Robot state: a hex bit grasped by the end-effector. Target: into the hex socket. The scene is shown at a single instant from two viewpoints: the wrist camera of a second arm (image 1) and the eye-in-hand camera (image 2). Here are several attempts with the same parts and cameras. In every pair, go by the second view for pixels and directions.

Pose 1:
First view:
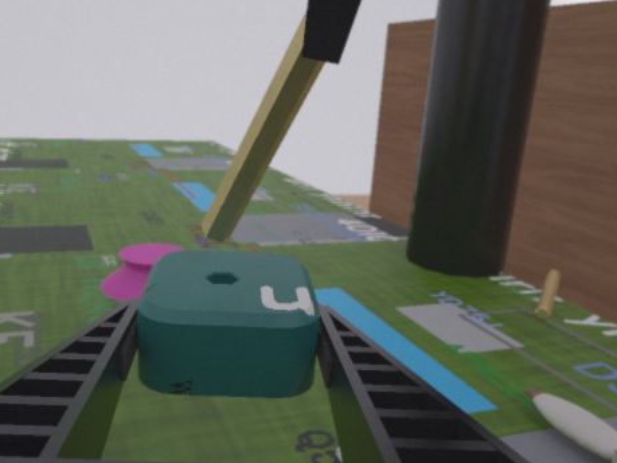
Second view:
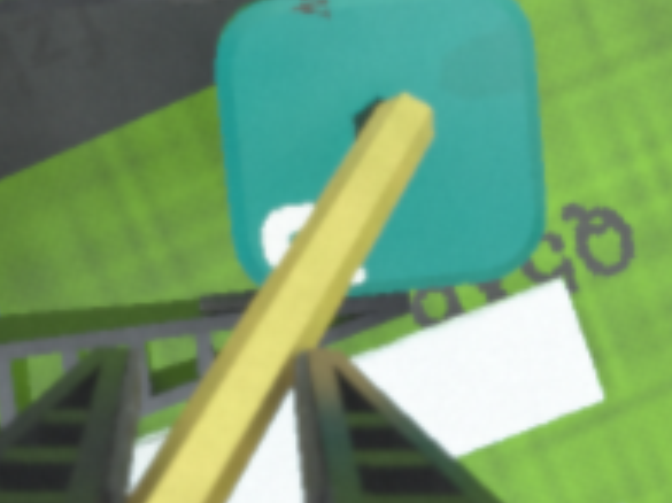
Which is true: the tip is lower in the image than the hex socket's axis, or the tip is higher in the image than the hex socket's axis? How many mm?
higher, 2.1 mm
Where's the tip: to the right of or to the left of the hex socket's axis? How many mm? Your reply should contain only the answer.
right, 1.8 mm
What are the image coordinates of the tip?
x=407, y=118

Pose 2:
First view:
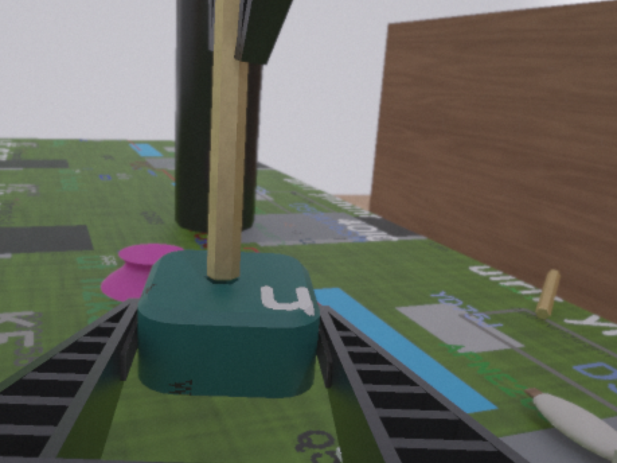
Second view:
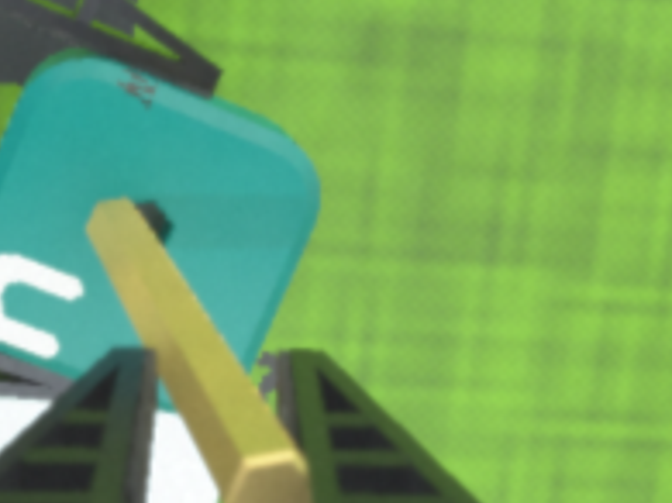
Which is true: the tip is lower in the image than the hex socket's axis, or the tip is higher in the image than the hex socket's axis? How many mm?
higher, 1.1 mm
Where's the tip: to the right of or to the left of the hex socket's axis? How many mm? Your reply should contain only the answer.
left, 2.9 mm
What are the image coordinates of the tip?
x=114, y=224

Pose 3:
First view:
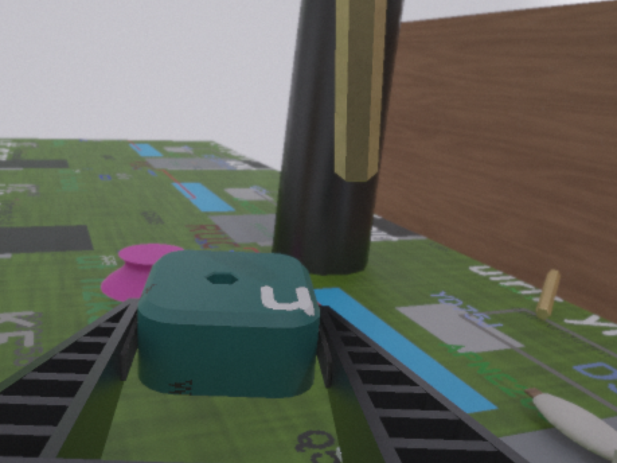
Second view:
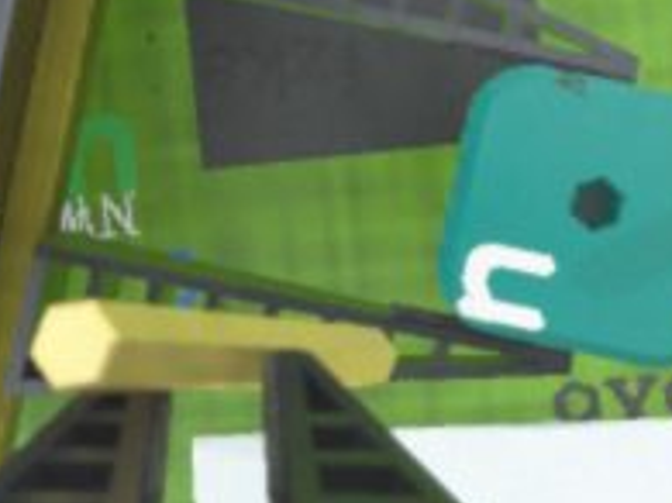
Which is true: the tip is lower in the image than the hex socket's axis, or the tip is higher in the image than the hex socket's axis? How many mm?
lower, 14.9 mm
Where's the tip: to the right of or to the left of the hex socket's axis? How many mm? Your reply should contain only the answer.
left, 27.3 mm
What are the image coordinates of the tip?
x=369, y=357

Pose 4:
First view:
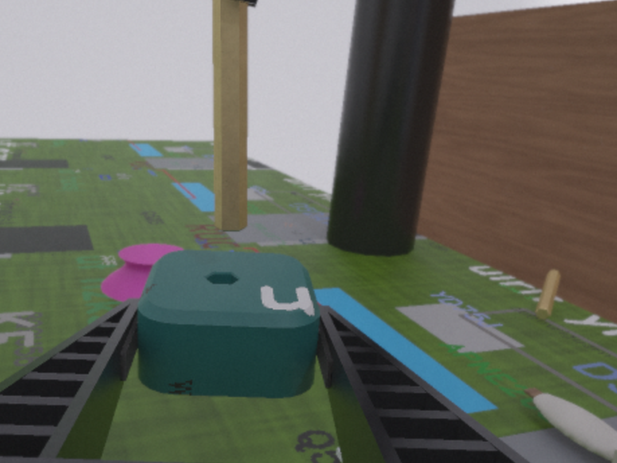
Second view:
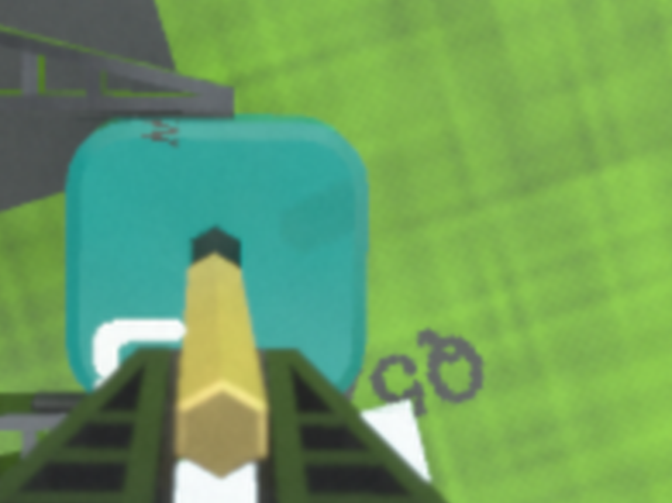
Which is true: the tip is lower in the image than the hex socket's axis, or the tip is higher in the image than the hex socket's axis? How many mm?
lower, 1.3 mm
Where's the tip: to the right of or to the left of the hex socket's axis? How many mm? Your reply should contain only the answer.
left, 0.2 mm
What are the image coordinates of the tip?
x=213, y=282

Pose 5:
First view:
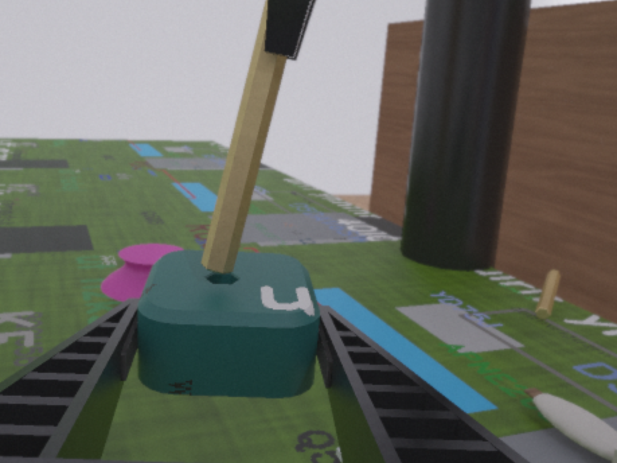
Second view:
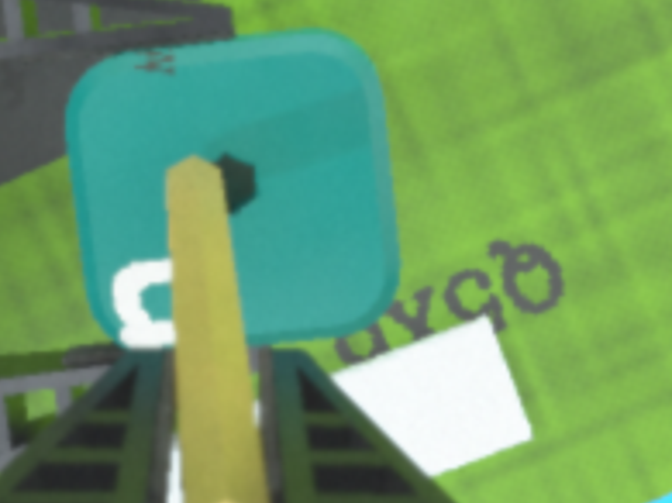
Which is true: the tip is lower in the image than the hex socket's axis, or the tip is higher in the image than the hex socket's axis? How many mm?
higher, 0.8 mm
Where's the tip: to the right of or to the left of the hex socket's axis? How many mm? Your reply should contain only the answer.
left, 3.6 mm
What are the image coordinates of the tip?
x=193, y=182

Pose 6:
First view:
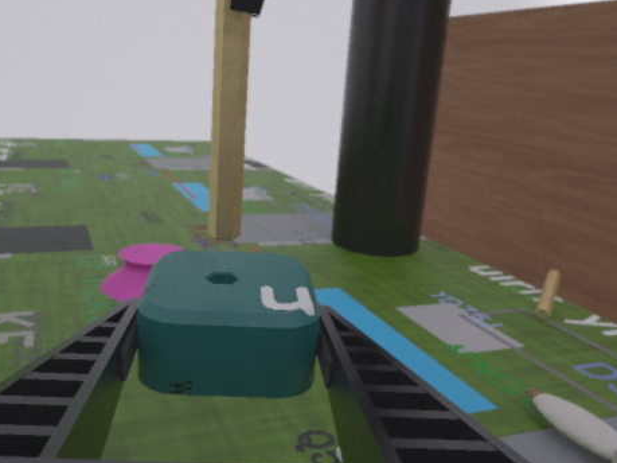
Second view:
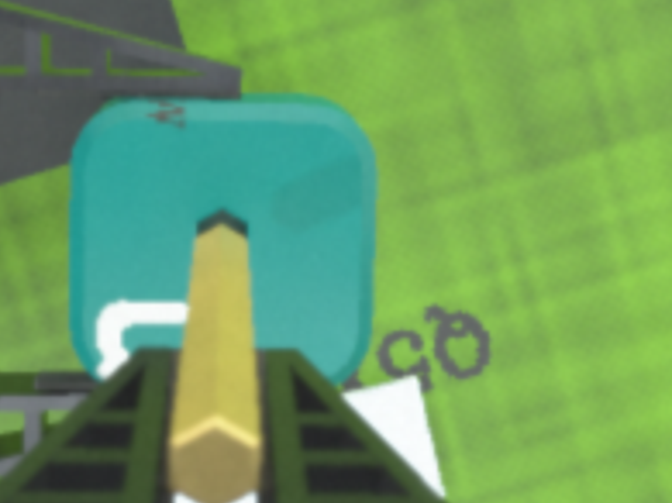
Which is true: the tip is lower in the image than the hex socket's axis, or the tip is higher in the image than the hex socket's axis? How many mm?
0.0 mm
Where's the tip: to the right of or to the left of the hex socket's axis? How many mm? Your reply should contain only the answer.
left, 0.1 mm
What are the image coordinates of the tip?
x=220, y=253
